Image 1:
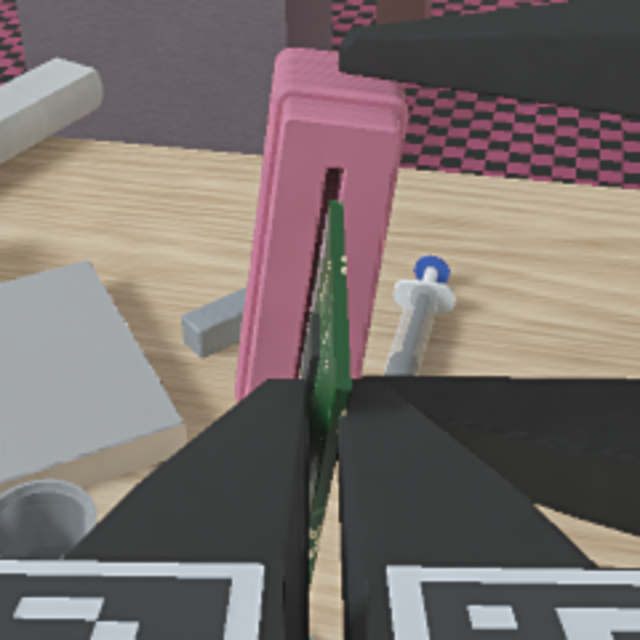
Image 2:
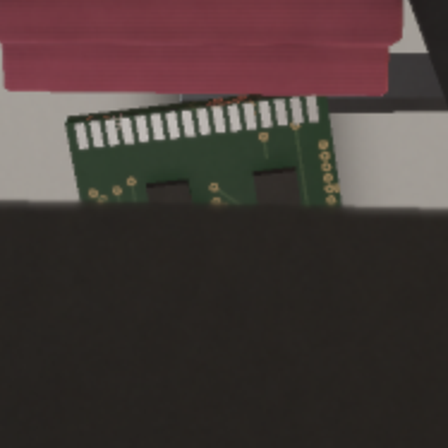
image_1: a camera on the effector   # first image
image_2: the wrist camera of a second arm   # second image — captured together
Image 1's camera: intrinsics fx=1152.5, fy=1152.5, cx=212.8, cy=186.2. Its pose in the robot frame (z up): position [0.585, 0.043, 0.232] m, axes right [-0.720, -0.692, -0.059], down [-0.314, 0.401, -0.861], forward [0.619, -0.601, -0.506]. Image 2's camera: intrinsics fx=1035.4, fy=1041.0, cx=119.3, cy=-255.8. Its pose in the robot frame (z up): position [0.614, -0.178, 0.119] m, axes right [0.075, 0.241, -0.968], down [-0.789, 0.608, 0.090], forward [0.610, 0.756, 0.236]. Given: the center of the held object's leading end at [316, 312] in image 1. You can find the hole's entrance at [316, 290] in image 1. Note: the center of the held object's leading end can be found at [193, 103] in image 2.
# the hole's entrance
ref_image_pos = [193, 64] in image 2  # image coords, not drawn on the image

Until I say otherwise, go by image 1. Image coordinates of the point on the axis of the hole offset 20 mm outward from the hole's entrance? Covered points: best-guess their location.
[317, 377]

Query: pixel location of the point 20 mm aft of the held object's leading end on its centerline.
[317, 426]

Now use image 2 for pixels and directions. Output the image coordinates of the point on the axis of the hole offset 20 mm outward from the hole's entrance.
[194, 202]

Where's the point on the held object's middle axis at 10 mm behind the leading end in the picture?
[205, 173]

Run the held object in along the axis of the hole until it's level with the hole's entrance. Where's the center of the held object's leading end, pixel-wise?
[193, 64]

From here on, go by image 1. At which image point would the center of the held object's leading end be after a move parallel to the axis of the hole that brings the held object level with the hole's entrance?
[316, 290]

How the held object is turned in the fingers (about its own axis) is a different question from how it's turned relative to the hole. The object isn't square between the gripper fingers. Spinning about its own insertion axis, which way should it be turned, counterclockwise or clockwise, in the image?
counterclockwise

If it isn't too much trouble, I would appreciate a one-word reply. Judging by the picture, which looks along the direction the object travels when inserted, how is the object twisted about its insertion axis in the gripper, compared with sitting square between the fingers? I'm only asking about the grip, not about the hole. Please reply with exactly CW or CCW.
CW

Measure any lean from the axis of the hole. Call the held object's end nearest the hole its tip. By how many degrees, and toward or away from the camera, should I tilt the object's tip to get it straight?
8 degrees, away from the camera.

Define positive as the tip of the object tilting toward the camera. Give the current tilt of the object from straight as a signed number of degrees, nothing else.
8

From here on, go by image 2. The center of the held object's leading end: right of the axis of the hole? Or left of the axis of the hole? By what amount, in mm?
0.0 mm
